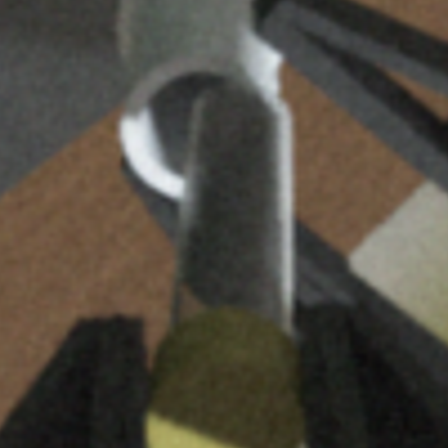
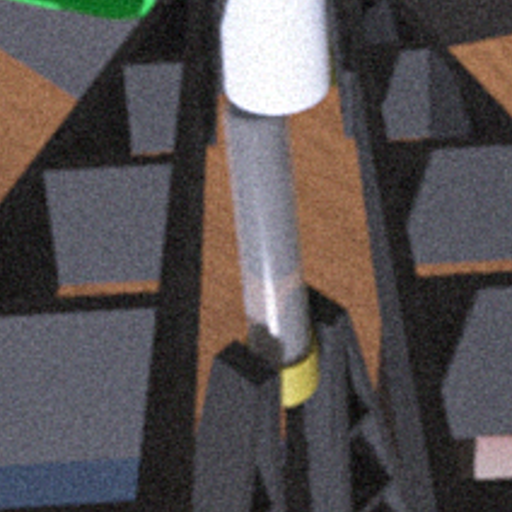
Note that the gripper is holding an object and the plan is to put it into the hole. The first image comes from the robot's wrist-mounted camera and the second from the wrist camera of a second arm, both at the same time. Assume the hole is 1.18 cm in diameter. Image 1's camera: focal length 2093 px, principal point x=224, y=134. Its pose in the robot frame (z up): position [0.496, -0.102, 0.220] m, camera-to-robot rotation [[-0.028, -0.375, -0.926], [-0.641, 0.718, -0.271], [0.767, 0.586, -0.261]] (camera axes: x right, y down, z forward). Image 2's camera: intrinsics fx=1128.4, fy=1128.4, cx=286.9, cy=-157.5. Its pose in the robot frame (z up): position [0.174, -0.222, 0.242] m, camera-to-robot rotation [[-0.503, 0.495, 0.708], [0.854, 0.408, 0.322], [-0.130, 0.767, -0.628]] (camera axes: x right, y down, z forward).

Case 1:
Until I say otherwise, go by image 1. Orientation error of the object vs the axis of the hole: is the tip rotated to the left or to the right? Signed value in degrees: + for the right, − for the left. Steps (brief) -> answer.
Tip at x=239, y=122
50 mm back along its center line: x=226, y=402
If it were straight, that would be at x=251, y=391
The difference has a component of 25.9 px to the left
At about 13.54 px/mm, that's 25.9 / 13.54 = 1.9 mm
Its back end leans asin(1.9 / 50) = 2° that way, so its tip points to the right
Answer: 2
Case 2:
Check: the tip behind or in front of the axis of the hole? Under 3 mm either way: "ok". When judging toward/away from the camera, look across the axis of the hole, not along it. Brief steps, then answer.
Image 1: tip at x=239, y=122, hole at x=201, y=128
Image 2: tip at x=254, y=102, hole at x=277, y=82
Let g be the gap along the axis, d the offset away from image 1's camera, and s the offset to the right in image 1
s ≈ 3.7 mm
In image 1 it looks -0.6 mm out along the axis: 0.4 g + 0.92 d - 0.02 s = -0.6
In image 2 it looks 2.6 mm out along the axis: 0.84 g + 0.37 d + 0.4 s = 2.6
Solving: g = 2.0 mm, d = -1.4 mm
Answer: ok
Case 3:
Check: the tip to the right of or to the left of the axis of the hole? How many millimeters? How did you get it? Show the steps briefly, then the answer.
Tip at x=239, y=122, hole at x=201, y=128
Gap along the axis ≈ 1.9 mm
Pushed straight in, it lands at x=239, y=114
Its miss has a component of 38.5 px to the right
Scale that way ≈ 10.35 px/mm
Offset = 38.5 / 10.35 = 3.7 mm
Answer: Right, 3.7 mm
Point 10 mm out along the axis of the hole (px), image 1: x=201, y=171
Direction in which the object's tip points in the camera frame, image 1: [0.03, -0.42, 0.91]
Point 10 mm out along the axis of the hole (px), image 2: x=280, y=139
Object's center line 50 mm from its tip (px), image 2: x=282, y=360
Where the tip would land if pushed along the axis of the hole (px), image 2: x=253, y=91
